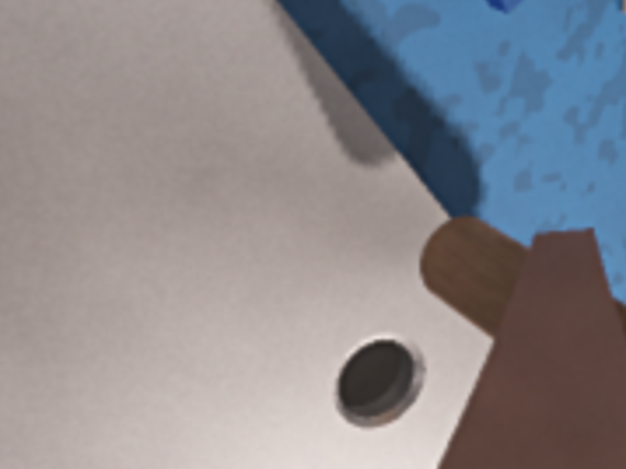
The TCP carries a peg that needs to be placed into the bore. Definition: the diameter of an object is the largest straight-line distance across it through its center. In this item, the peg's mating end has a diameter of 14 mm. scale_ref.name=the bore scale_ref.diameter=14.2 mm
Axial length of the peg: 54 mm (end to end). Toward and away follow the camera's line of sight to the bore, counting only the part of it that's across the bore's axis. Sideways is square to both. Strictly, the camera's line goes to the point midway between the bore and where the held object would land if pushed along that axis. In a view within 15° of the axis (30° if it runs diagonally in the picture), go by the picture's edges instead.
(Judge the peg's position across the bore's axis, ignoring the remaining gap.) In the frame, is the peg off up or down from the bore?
up
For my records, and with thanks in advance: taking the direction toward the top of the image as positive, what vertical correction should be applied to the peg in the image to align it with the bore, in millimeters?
-23 mm
